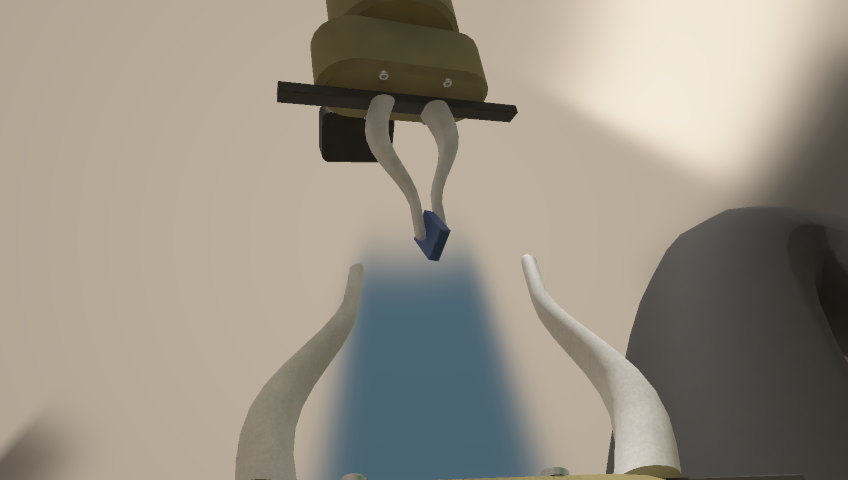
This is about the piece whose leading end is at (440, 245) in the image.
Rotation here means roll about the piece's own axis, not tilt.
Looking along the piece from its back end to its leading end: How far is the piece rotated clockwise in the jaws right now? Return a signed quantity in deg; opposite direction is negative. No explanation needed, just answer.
-11
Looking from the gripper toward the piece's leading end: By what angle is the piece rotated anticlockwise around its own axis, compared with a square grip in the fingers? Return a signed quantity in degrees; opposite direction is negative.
11
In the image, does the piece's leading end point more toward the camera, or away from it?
Toward
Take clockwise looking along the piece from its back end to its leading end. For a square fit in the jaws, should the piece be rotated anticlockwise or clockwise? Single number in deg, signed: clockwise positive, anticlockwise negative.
11
